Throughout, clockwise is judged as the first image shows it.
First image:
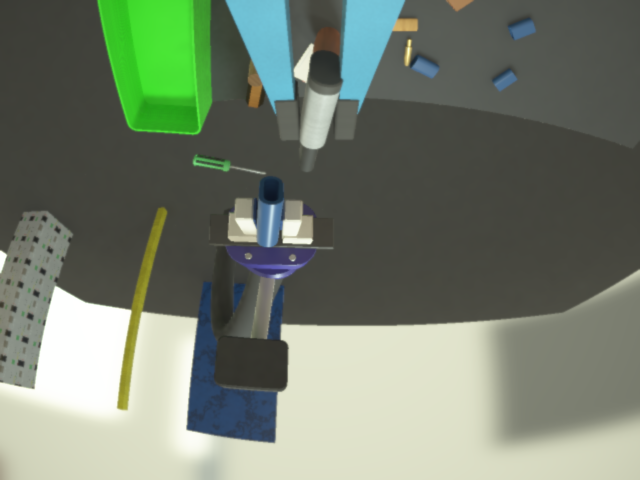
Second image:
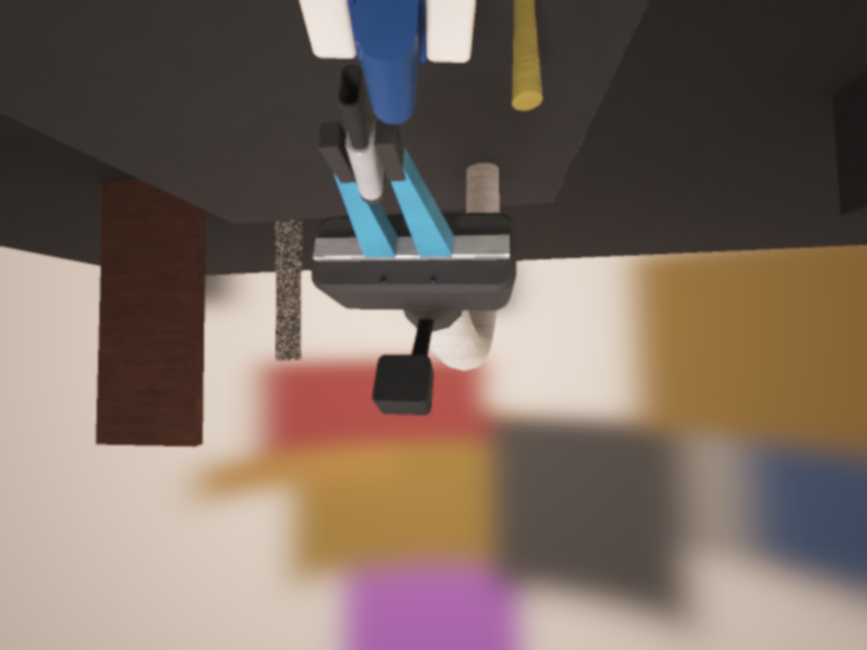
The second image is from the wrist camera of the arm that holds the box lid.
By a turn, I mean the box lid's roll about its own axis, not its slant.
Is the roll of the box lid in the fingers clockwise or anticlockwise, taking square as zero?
Anticlockwise

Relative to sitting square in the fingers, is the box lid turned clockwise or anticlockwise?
Anticlockwise
